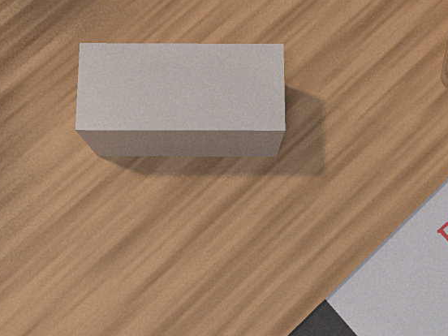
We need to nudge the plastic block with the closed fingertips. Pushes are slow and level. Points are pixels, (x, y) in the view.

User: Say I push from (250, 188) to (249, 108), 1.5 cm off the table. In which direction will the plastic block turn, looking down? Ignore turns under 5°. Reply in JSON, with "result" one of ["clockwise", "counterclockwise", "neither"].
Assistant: {"result": "counterclockwise"}

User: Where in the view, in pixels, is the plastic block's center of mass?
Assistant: (184, 103)

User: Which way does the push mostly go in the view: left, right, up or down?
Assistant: up
